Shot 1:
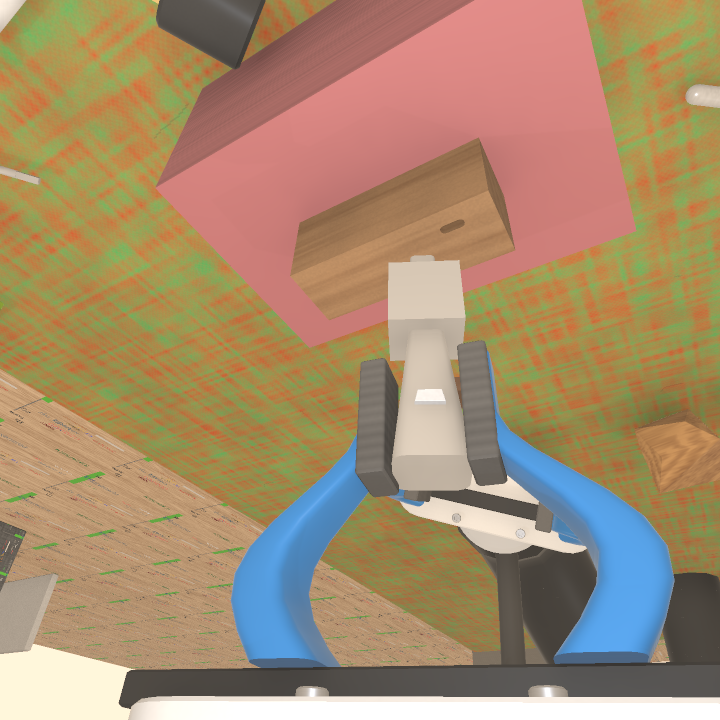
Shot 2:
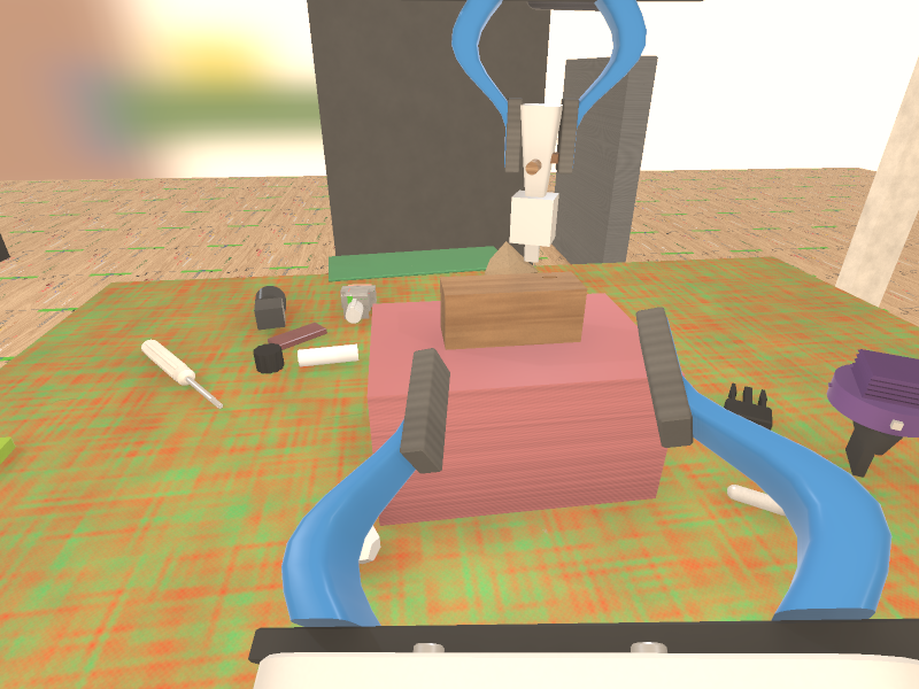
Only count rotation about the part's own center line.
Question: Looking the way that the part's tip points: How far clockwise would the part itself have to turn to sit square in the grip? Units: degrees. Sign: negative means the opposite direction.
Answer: -14
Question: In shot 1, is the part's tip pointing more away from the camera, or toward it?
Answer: Away
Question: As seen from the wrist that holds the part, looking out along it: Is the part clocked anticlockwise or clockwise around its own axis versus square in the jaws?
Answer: Clockwise
